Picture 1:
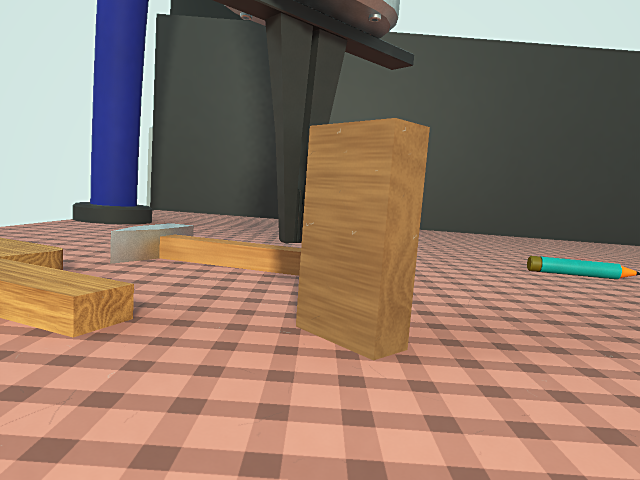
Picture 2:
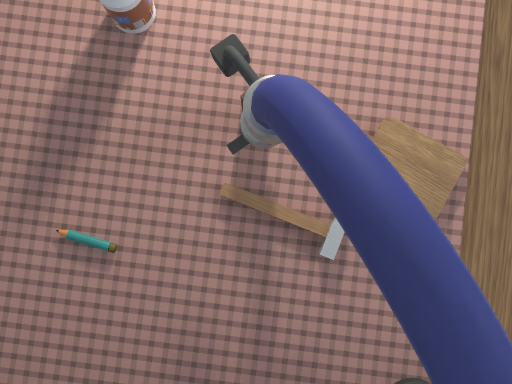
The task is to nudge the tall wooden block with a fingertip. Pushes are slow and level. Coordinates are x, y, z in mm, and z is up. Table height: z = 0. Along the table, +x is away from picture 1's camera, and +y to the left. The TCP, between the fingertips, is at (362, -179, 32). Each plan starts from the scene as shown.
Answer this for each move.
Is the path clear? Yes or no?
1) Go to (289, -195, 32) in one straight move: No
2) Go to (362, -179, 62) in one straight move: Yes
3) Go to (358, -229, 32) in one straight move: No
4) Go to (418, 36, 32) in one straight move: Yes
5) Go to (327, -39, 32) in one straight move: Yes
